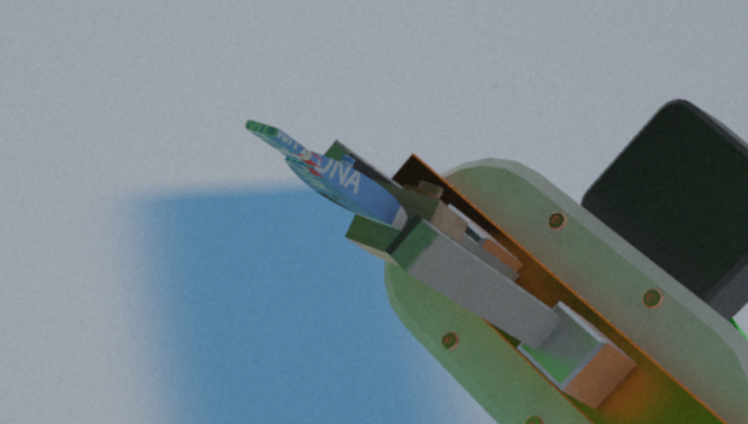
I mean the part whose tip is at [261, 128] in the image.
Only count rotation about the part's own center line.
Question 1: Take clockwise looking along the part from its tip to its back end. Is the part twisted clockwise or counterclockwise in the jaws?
Counterclockwise
